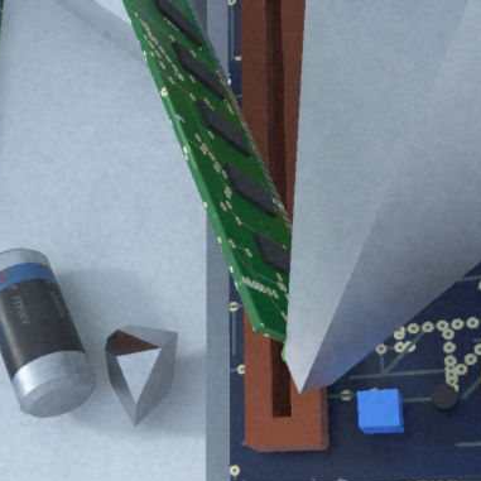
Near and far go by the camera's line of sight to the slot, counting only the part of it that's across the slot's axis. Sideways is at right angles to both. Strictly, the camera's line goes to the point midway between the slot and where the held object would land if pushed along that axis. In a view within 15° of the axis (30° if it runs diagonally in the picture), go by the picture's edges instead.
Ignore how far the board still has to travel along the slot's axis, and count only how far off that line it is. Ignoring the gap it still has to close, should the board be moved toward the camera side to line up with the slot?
Yes
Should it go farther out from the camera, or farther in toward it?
Farther in toward the camera, 6.1 mm.
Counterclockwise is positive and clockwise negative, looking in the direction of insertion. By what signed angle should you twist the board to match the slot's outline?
-20°
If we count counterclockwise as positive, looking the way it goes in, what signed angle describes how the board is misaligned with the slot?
20°
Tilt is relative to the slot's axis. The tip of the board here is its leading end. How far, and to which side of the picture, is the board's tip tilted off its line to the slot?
13° to the right
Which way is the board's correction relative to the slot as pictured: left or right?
Right
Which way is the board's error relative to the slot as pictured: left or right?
Left
